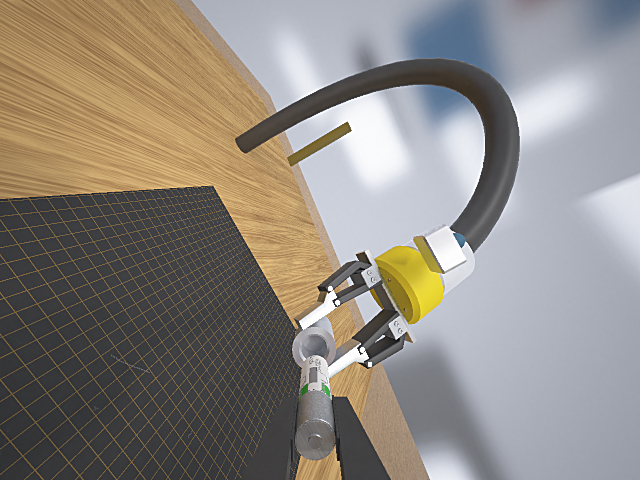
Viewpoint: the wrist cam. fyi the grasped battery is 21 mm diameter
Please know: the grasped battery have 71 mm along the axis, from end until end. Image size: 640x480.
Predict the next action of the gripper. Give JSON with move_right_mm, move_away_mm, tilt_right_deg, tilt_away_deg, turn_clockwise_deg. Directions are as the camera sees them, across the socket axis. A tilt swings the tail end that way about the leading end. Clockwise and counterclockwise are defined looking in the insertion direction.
{"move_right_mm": -0.6, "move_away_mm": -5.0, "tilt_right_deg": 0, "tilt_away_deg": -1, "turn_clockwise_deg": 0}
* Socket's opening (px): (314, 349)
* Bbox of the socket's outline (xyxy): [301, 336, 327, 362]
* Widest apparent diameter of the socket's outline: 27 px
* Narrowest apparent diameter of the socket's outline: 26 px
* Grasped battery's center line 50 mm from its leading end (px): (315, 412)
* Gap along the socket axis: 24.2 mm
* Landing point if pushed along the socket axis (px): (314, 355)
